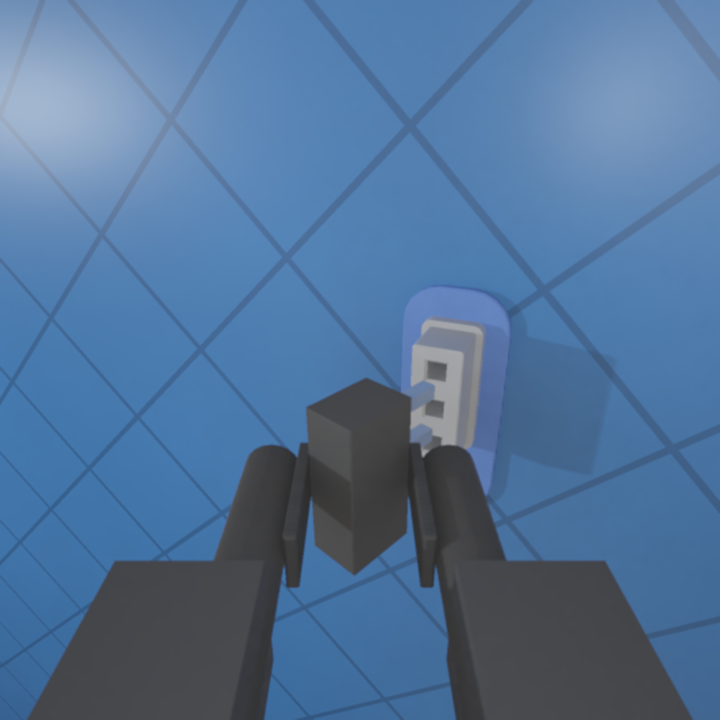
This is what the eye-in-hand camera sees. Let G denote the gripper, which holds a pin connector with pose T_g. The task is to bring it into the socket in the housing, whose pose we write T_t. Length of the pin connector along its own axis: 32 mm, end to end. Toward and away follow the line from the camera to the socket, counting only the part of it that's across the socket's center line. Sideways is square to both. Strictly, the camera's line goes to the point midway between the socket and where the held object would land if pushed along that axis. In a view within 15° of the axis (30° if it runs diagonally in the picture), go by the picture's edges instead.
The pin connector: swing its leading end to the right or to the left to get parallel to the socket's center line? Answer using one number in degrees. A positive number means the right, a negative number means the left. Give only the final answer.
-19
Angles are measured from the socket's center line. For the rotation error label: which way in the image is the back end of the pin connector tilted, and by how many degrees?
Left, 19°
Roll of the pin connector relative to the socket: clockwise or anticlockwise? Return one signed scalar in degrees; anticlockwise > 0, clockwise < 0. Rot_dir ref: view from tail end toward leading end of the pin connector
0
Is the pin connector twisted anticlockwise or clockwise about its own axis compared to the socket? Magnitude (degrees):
0°
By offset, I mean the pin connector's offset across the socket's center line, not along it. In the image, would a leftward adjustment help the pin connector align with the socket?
Yes
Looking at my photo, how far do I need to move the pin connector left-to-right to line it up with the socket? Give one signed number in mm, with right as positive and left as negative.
-1.4 mm
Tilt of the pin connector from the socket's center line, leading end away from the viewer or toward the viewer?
Toward
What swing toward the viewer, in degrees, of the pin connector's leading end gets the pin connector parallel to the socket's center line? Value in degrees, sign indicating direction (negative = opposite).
-9
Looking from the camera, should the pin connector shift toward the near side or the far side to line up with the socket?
Far side
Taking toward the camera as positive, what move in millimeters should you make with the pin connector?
-7.8 mm
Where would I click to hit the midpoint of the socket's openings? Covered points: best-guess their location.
[433, 409]
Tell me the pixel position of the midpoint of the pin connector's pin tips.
[426, 432]
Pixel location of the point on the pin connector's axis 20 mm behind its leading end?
[371, 468]
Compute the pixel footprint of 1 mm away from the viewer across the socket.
2.9
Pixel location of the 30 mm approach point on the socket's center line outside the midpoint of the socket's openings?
[398, 467]
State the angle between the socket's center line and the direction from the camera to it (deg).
33°
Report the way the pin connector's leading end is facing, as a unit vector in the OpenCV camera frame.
[0.70, -0.32, 0.64]
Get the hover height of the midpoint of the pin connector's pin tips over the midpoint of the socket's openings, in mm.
22.1 mm
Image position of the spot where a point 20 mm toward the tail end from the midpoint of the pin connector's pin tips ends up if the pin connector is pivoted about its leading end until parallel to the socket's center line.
[399, 478]
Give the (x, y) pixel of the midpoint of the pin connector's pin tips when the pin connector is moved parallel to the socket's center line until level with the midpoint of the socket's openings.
[449, 392]
